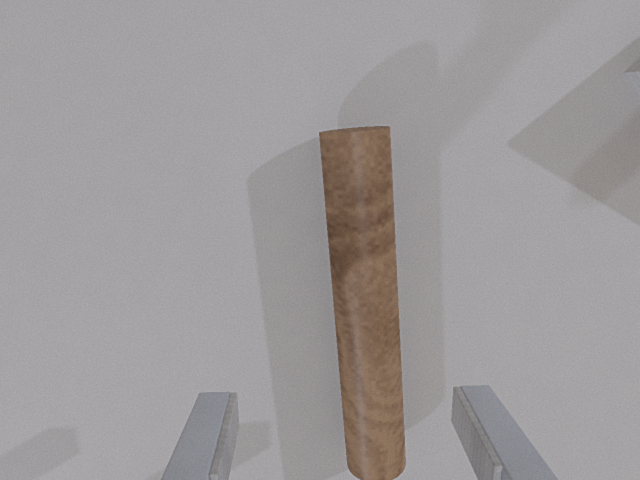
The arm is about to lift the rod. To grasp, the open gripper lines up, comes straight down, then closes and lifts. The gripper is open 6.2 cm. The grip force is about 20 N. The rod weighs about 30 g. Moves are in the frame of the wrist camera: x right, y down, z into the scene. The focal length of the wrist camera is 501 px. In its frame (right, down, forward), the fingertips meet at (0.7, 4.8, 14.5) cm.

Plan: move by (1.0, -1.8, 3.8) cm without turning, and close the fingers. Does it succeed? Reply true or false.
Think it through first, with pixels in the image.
Open fingertips: (283, 325) and (452, 321)
Their height above the table: 0.6 cm
Way in: clear.
The fingers overlap it by 1.6 cm from their tips.
Width at the pads: 2.2 cm
Once gripped, the pads press on it head-on.
Weight: about 30 g
Center of mass: (366, 311), 0.7 cm horizontally from the middle of where it's gripped
The pads can hold that.
Answer: true
